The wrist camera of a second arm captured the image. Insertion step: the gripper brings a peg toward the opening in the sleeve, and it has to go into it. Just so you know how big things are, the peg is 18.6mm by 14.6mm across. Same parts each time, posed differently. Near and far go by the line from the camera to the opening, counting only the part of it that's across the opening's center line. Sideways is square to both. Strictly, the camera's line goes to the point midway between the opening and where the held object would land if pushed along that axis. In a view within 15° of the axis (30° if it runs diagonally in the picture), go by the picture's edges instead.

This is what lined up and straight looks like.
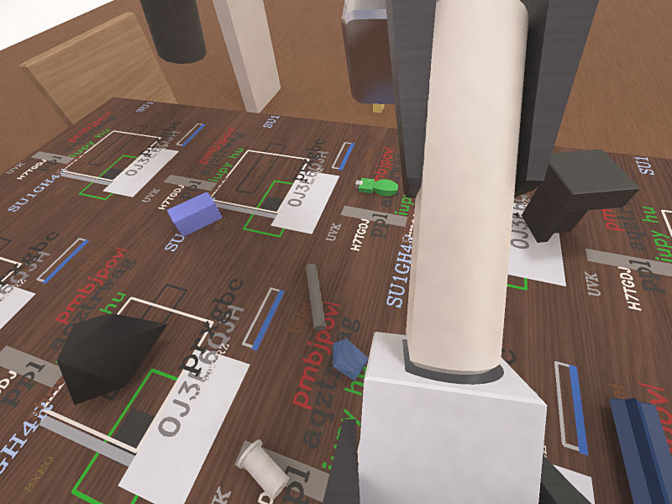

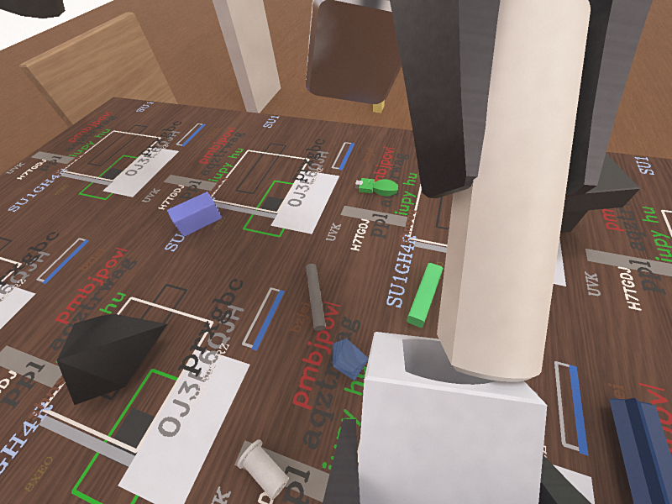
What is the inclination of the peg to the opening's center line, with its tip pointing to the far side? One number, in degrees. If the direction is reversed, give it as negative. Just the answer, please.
0
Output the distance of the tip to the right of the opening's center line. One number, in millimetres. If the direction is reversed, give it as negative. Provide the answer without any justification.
+6
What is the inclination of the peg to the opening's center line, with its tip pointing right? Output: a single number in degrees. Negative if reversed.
-2

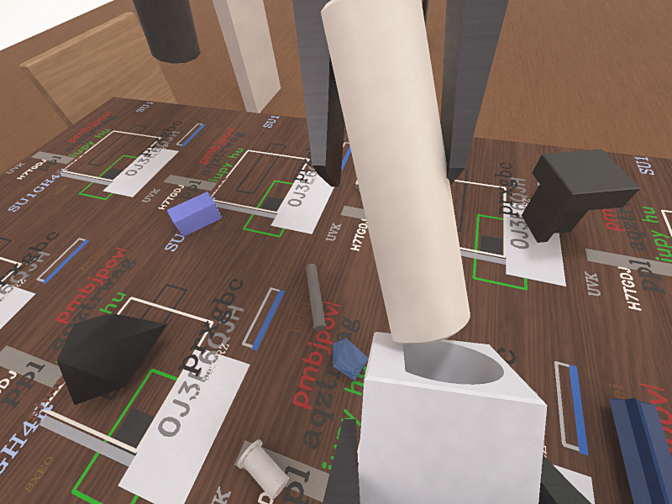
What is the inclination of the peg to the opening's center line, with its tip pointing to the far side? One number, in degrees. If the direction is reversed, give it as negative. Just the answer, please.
+16
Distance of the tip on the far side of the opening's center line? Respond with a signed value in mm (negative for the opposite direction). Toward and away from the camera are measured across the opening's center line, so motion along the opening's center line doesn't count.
+7
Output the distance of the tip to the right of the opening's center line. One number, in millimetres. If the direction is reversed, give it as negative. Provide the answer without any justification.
-4
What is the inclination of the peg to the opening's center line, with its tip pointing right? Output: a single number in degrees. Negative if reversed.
+13

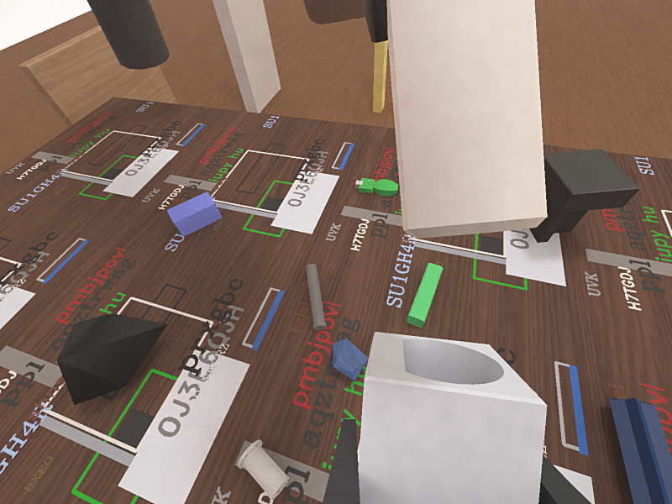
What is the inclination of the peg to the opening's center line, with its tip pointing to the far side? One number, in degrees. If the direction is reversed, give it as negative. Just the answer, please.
+4
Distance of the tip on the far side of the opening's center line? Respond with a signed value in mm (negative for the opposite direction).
-17
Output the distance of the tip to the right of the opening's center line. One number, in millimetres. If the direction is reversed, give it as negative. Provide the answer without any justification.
+1
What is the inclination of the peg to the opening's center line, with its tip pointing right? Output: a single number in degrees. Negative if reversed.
+8

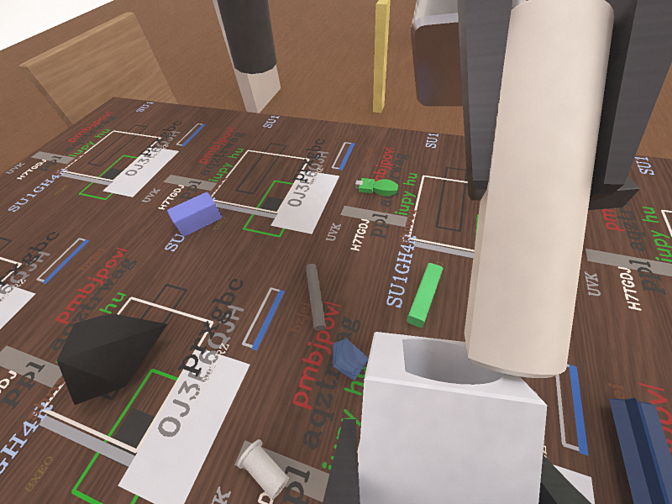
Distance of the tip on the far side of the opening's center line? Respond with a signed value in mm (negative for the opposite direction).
+4
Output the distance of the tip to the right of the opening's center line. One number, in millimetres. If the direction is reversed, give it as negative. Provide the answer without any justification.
+9
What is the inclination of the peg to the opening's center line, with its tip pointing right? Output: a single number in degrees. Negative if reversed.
-2

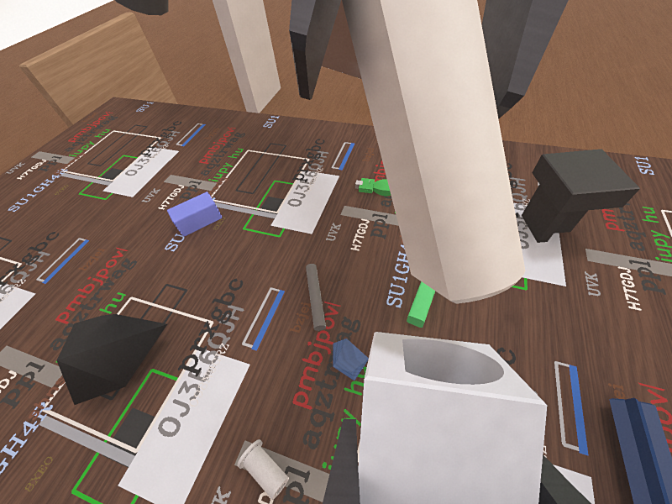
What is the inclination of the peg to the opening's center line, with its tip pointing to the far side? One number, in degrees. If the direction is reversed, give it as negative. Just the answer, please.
+16
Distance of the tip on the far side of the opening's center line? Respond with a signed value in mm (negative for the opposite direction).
-2
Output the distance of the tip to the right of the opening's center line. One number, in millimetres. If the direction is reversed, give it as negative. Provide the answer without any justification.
+2
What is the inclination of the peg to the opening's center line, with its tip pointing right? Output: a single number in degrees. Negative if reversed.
+15

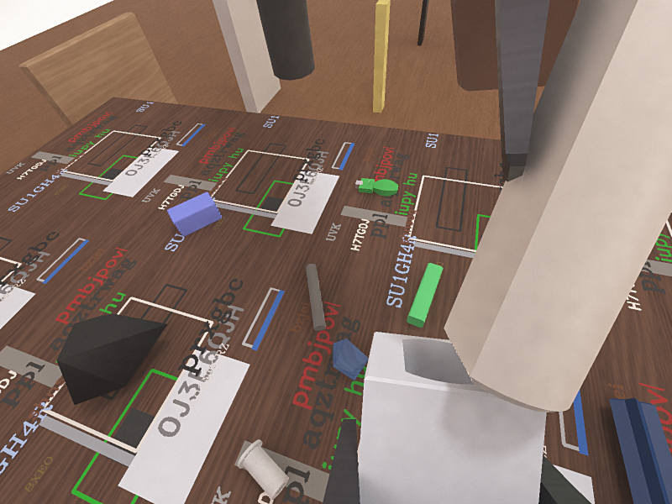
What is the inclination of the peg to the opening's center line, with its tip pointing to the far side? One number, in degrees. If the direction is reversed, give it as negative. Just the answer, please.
+1
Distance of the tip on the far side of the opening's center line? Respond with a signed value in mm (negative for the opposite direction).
-8
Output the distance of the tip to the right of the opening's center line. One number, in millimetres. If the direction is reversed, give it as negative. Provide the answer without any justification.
+7
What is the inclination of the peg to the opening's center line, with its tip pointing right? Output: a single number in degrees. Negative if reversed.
-17

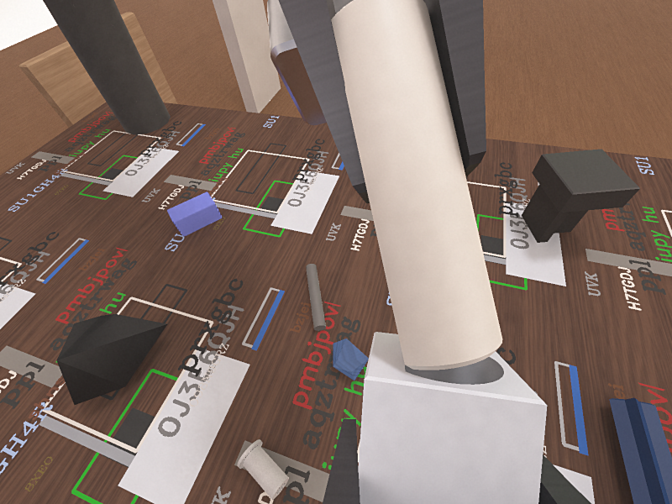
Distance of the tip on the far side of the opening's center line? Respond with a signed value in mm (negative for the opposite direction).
-2
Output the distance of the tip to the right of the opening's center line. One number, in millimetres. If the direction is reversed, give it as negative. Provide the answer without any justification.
0
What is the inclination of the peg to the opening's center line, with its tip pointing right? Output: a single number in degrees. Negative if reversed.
+16
